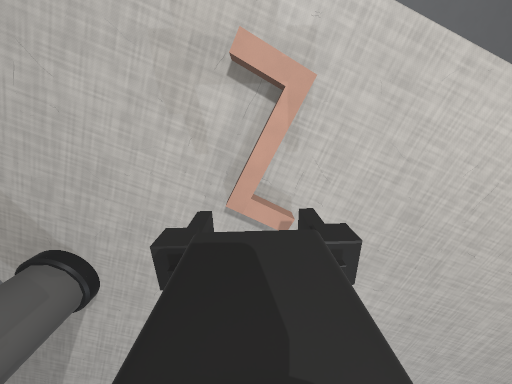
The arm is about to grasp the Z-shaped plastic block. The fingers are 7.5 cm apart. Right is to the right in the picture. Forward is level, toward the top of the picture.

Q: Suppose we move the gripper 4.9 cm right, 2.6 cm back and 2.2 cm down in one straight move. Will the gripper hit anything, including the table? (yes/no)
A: no
